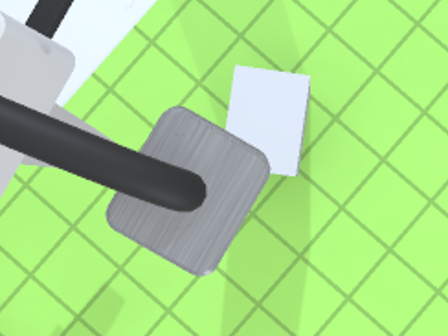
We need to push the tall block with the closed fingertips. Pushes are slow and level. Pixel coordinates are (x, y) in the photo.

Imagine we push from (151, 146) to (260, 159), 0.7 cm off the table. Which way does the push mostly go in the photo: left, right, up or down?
right

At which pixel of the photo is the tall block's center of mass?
(269, 125)

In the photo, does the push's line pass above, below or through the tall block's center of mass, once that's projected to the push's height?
Below it

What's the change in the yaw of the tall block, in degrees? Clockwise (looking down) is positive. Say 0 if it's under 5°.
-22
